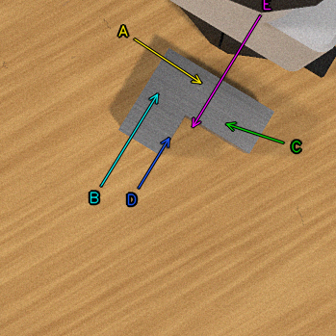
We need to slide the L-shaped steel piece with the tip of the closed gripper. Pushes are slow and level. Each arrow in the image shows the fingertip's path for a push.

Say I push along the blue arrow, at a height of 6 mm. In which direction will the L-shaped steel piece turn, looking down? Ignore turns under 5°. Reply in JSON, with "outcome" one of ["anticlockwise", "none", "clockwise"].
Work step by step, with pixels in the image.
The push goes from (138, 187) to (168, 138).
In the image, it goes mostly up.
The center of mass is at (192, 108).
The push's line passes through the center of mass.
Pushing up, through the center of mass, slides it with almost no turn.
Answer: {"outcome": "none"}
